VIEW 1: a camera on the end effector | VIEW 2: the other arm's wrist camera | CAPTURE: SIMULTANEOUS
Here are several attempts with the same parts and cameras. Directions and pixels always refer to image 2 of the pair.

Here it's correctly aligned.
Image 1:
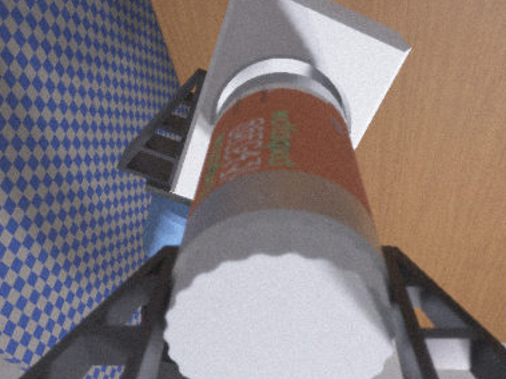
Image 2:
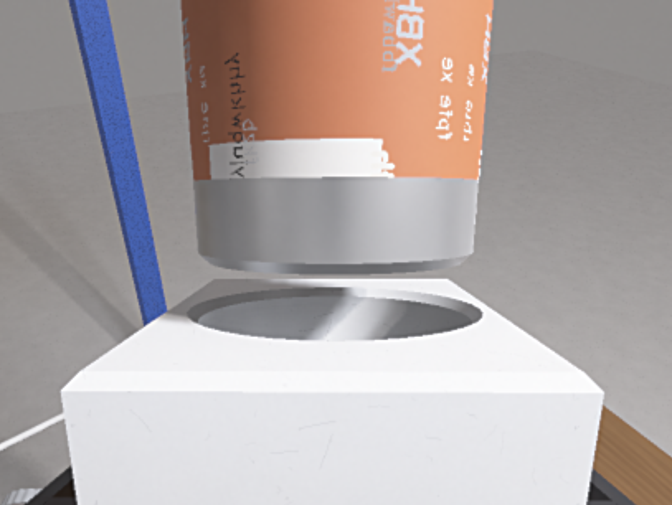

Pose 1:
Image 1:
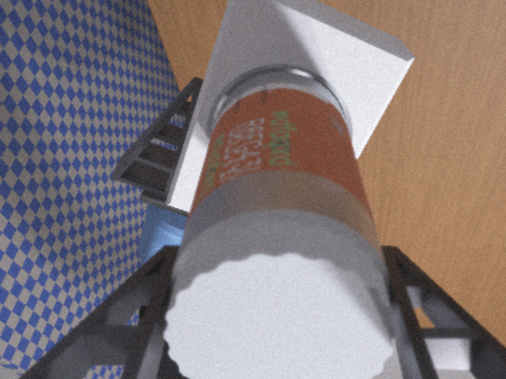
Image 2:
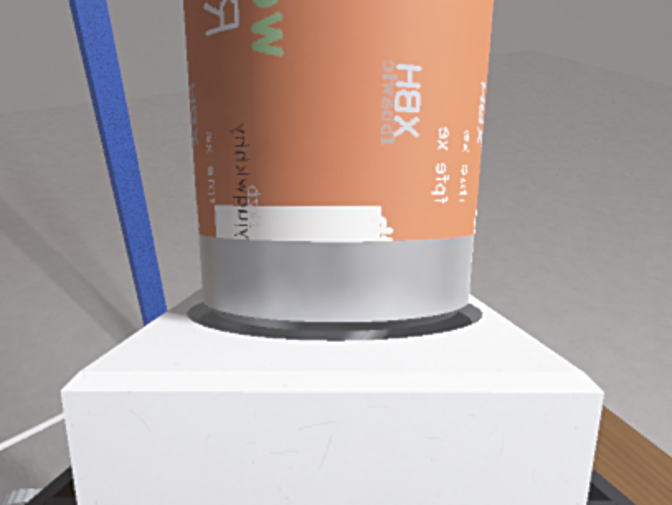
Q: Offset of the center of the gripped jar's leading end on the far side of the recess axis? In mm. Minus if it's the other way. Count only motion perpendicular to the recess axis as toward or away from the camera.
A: +1.0
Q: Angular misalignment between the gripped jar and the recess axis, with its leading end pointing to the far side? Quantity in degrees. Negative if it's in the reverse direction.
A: 0
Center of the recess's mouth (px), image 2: (334, 308)

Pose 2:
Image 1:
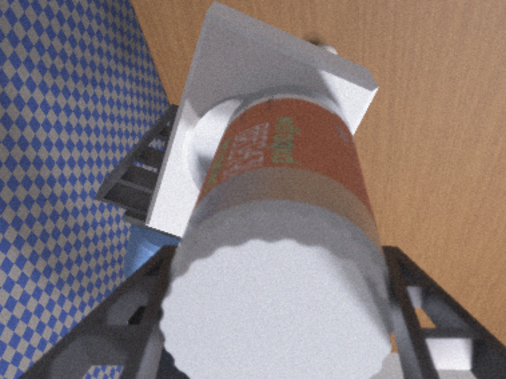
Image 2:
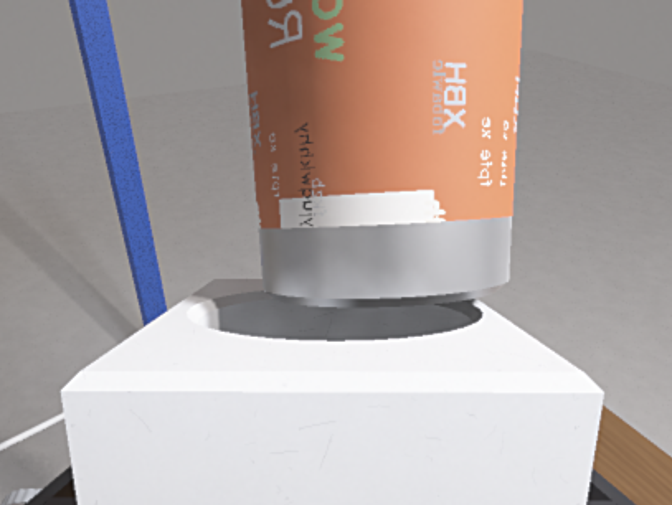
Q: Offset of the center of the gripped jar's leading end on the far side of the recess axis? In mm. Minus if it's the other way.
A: +13.1
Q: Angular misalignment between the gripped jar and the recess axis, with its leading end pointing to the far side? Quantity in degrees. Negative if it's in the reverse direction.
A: -1
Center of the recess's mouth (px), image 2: (334, 308)

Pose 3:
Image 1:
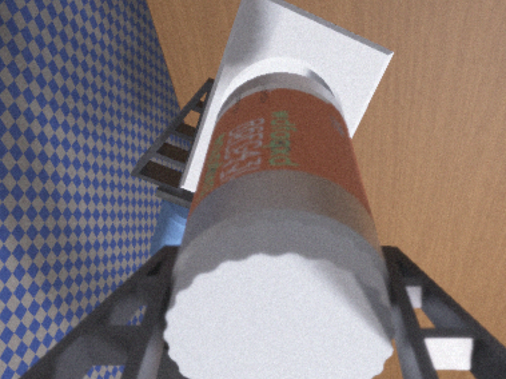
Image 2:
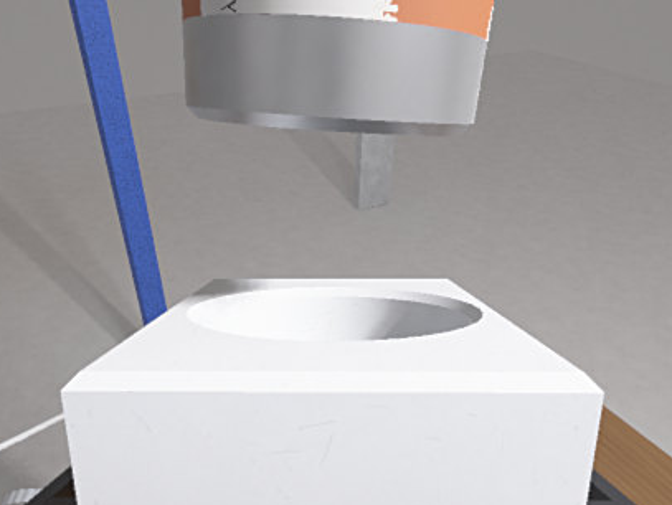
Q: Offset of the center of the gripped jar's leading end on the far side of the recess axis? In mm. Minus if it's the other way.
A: +2.8
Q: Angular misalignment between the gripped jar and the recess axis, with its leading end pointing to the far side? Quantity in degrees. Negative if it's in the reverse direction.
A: +8
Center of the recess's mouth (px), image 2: (334, 308)
